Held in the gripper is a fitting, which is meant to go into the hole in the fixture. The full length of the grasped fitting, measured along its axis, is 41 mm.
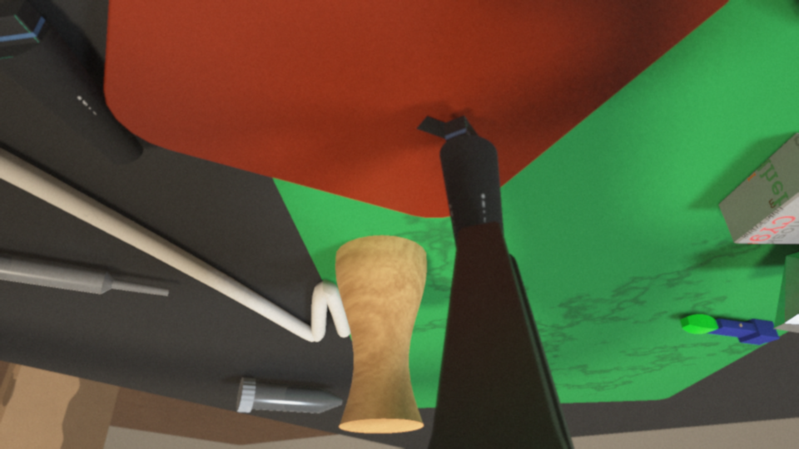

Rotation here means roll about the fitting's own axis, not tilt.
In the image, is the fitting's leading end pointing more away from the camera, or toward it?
away
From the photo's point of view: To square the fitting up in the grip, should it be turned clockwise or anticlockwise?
clockwise
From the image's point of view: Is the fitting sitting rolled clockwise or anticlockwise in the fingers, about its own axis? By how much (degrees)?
anticlockwise, 8°
